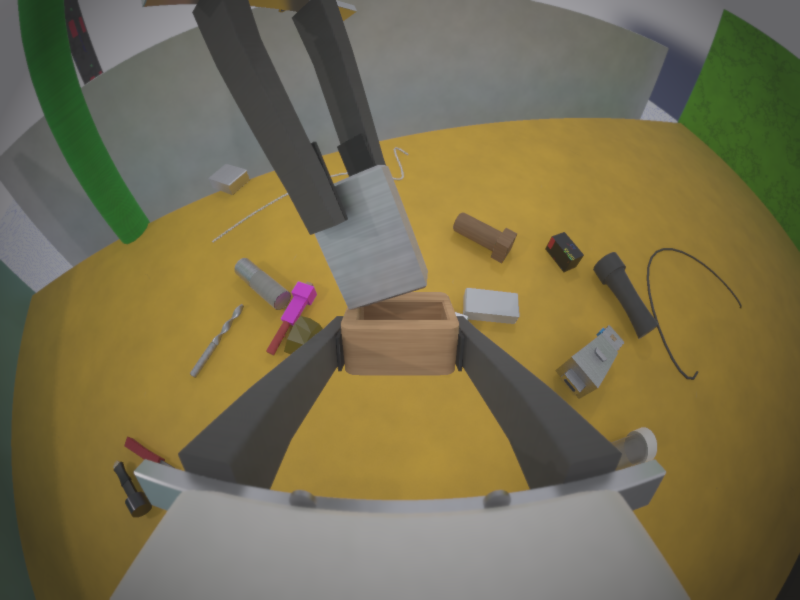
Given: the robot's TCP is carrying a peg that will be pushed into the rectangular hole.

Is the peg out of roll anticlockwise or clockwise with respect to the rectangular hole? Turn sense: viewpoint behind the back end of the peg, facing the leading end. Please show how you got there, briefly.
Across its leading end, its midline runs from [357, 302] to [425, 281]
Matched to the rectangular hole, that would run from [356, 304] to [425, 279]
So it's rolled about 7° clockwise
Answer: Clockwise
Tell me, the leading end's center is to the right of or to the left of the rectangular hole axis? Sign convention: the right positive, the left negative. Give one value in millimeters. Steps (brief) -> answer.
Leading end at [390, 292], rectangular hole at [402, 309]
Gap along the axis ≈ 8.3 mm
Pushed straight in, it lands at [390, 308]
Its miss has a component of 12.3 px to the left
Scale that way ≈ 2.14 px/mm
Offset = 12.3 / 2.14 = 5.7 mm
Answer: -5.7
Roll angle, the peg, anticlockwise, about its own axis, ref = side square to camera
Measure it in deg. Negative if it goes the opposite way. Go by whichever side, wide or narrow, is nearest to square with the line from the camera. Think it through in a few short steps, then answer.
Across its leading end, its midline runs from [357, 302] to [425, 281]
Square to the camera, that would run from [356, 306] to [424, 277]
So it's rolled about 16° clockwise
Answer: -16
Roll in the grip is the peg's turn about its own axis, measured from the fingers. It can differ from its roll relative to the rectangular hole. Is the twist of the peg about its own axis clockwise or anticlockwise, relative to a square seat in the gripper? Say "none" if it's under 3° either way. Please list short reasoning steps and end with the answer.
Across its leading end, its midline runs from [357, 302] to [425, 281]
Square in the fingers, that would run from [363, 295] to [421, 288]
So it's rolled about 26° anticlockwise
Answer: Anticlockwise
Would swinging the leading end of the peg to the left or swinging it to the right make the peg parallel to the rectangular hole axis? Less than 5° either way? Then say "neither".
Left
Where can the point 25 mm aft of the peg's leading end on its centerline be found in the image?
[369, 241]
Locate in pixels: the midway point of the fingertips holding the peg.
[356, 213]
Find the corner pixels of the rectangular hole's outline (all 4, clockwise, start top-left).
[363, 300], [442, 300], [448, 319], [358, 319]
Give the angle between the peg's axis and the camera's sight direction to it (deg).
72°
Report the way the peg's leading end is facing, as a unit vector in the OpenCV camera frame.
[0.35, 0.87, 0.35]
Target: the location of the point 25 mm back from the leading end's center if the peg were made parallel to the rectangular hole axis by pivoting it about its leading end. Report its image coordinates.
[389, 238]
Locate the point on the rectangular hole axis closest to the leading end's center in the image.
[403, 292]
